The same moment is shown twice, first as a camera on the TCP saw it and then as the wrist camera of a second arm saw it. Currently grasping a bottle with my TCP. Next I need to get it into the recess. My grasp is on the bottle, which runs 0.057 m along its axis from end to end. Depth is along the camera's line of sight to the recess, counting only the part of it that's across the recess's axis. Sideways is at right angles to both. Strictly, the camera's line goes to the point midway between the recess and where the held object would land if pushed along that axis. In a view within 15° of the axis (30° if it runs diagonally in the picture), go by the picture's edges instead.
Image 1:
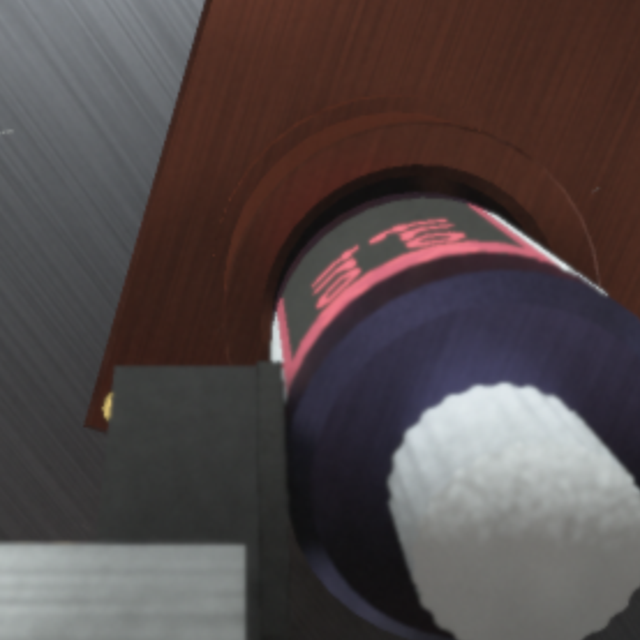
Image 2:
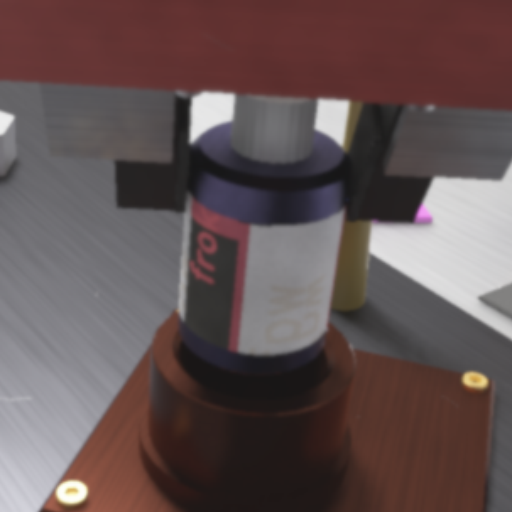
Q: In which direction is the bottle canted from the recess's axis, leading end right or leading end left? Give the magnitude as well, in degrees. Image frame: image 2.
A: 0 degrees

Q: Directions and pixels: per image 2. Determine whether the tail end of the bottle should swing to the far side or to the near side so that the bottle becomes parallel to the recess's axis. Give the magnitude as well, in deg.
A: 1 degree to the far side

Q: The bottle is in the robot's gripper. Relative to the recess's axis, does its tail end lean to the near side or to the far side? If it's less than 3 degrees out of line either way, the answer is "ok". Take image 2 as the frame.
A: ok
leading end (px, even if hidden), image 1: [408, 331]
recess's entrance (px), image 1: [411, 320]
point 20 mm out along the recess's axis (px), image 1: [439, 365]
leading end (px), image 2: [251, 335]
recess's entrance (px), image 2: [253, 349]
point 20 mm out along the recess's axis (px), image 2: [261, 271]
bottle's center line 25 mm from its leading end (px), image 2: [261, 236]
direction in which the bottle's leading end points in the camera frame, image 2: [-0.07, 0.87, 0.49]
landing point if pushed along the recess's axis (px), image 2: [249, 350]
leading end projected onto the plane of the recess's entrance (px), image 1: [403, 323]
